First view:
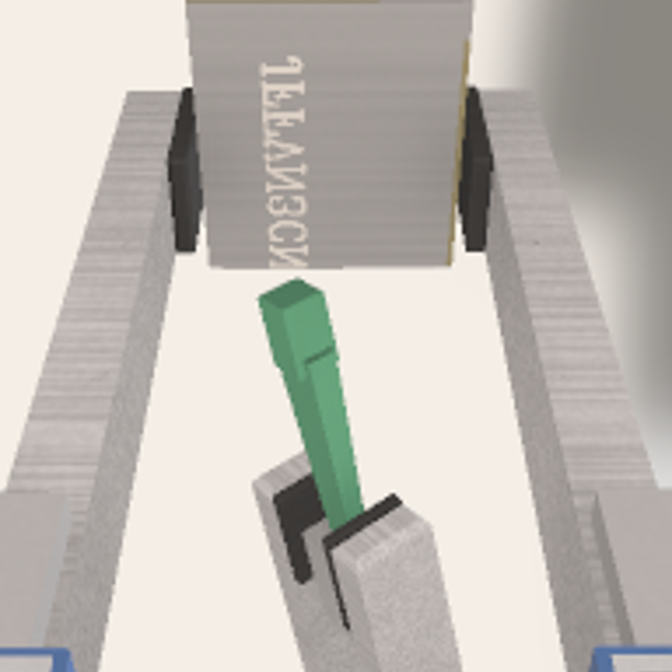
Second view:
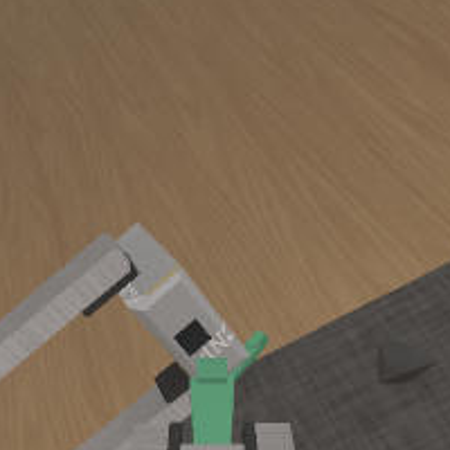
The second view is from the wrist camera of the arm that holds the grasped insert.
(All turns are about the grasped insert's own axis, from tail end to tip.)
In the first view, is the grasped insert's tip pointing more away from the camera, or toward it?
toward
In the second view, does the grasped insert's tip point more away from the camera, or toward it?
away
